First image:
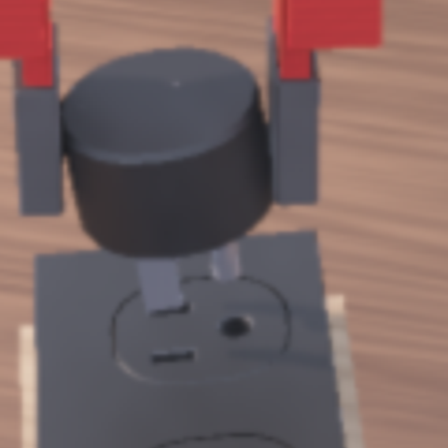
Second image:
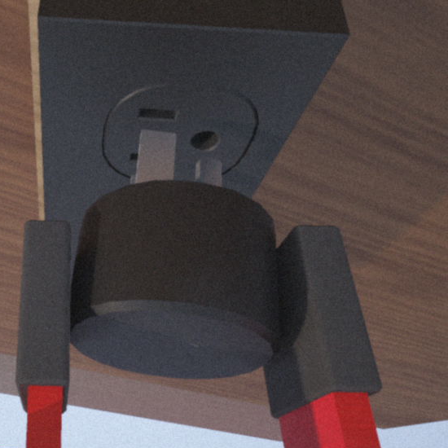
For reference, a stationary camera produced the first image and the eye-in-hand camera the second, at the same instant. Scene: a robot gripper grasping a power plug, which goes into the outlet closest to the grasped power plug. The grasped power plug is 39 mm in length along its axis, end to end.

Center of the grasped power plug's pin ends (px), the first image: [193, 280]
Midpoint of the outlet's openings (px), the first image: [201, 329]
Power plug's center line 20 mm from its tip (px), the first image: [175, 190]
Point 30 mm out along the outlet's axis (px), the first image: [188, 194]
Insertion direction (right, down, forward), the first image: [-0.05, 0.80, 0.60]
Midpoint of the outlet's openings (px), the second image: [176, 140]
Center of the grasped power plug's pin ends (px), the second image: [178, 159]
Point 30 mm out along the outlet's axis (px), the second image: [179, 265]
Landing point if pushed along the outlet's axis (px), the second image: [177, 127]
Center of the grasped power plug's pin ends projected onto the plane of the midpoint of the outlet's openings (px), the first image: [196, 316]

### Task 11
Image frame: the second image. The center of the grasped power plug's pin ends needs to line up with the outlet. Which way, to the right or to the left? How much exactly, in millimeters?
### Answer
0.3 mm left

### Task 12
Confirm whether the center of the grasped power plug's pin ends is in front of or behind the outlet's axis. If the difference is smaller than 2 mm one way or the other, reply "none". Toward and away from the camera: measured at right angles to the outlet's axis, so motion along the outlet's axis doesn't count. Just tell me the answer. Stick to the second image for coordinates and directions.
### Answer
In front

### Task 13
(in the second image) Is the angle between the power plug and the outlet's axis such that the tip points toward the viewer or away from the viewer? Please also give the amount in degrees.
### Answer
1° away
